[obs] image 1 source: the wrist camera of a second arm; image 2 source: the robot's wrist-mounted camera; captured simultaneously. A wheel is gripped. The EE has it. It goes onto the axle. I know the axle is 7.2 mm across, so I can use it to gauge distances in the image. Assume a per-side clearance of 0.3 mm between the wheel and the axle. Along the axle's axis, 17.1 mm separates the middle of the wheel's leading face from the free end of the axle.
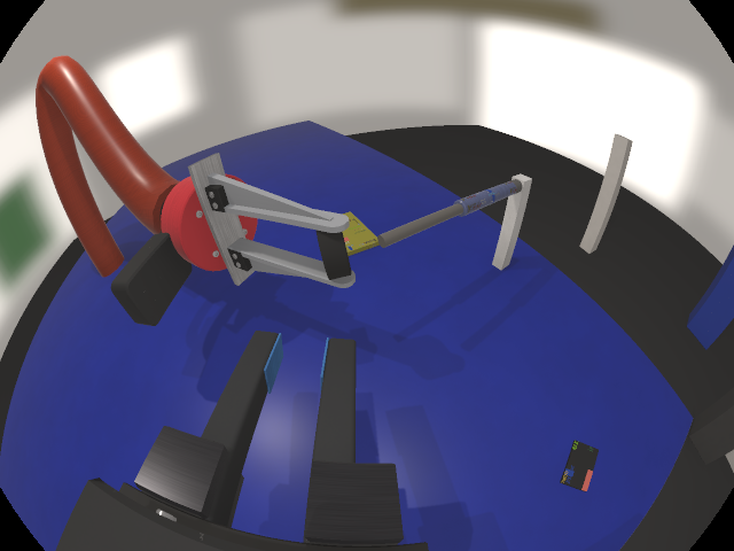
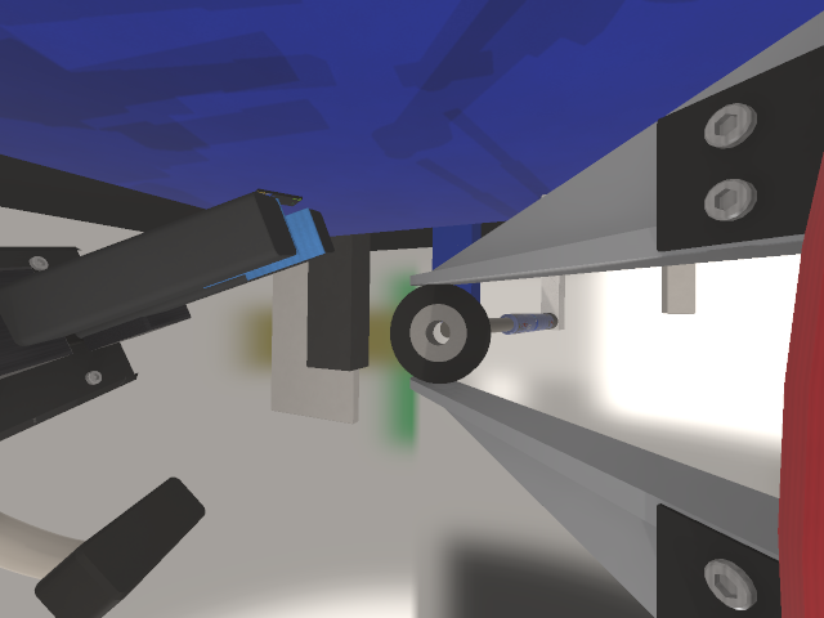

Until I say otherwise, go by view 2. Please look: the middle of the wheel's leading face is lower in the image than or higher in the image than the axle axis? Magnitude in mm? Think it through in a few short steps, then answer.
Leading end at [444, 332], axle at [447, 328]
Gap along the axis ≈ 17.1 mm
Pushed straight on, it lands at [467, 330]
Its miss has a component of 3.3 px toward the bottom of the picture
Scale that way ≈ 2.59 px/mm
Offset = 3.3 / 2.59 = 1.3 mm
=> 1.3 mm lower
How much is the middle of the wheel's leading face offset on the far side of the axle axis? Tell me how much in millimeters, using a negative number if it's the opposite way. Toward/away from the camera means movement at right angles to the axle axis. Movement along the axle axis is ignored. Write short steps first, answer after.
View 2: leading end at [444, 332], axle at [447, 328]
View 1: leading end at [345, 245], axle at [381, 241]
Let g be the gap along the axis, d the offset away from view 2's camera, and s the offset downward in view 2
s ≈ 1.3 mm
In view 2 it looks 1.2 mm out along the axis: 0.51 g + 0.86 d - 0.01 s = 1.2
In view 1 it looks 18.2 mm out along the axis: 0.89 g - 0.39 d - 0.25 s = 18.2
Solving: g = 17.0 mm, d = -8.7 mm
=> -8.7
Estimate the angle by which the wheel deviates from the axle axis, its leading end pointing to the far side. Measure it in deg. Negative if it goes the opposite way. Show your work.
Leading end at [444, 332]
10 mm back along its center line: [439, 332]
If it were straight, that would be at [428, 334]
The difference has a component of 9.4 px to the near side
At about 2.64 px/mm, that's 9.4 / 2.64 = 3.6 mm
Its back end leans asin(3.6 / 10) = 21° that way, so its leading end points to the far side
=> +21
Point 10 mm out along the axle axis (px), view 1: [365, 248]
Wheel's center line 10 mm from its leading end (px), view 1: [326, 250]
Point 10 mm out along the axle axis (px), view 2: [434, 329]
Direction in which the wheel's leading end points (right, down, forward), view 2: [0.25, 0.07, 0.97]
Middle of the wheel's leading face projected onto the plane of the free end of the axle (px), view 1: [372, 234]
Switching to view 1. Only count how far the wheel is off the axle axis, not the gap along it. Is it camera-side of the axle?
No.
